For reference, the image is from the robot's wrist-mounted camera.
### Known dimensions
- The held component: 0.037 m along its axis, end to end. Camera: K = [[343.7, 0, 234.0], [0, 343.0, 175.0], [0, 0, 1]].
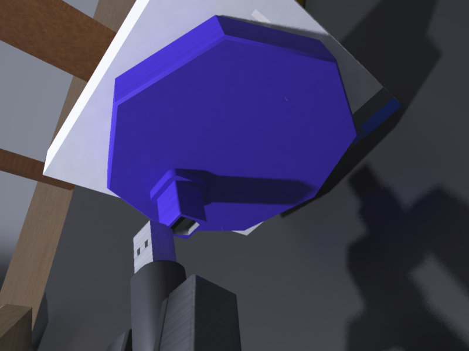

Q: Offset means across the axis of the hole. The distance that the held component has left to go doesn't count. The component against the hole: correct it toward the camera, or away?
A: away

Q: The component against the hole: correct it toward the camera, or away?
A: away

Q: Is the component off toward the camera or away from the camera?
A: toward the camera

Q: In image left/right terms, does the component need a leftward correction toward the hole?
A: No

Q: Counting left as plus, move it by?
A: -8.1 mm

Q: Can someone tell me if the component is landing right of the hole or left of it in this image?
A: It's landing left of it.
